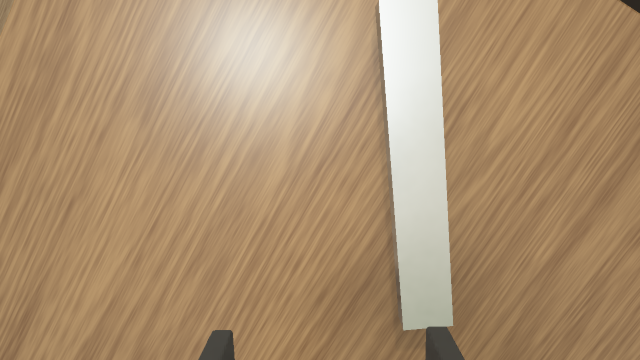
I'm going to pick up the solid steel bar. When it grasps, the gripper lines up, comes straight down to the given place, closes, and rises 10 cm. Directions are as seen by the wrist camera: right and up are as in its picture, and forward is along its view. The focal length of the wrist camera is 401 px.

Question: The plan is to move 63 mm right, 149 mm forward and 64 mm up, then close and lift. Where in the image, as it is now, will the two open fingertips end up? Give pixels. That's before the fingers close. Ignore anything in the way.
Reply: (371, 171) and (459, 169)

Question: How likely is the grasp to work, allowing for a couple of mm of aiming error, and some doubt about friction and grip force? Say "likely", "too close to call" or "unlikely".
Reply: likely

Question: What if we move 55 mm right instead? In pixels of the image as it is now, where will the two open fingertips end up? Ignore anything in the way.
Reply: (406, 359) and (597, 356)
